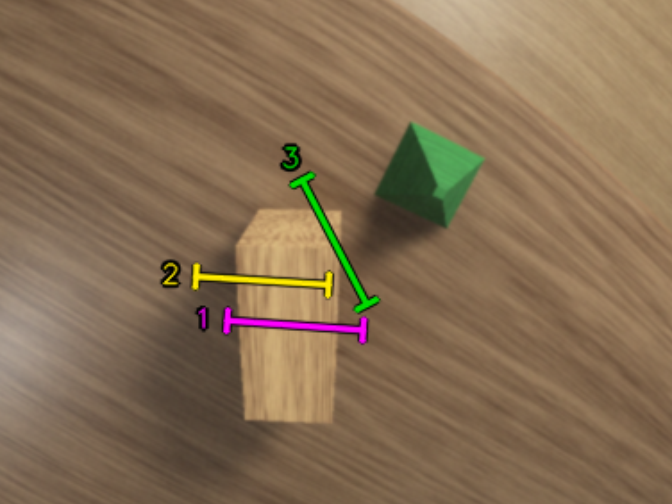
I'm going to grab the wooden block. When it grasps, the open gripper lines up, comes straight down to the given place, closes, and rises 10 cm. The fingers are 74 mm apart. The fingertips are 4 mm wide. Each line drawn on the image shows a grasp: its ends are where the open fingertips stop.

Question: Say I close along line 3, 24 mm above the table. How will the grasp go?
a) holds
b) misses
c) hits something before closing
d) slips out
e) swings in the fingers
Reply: d
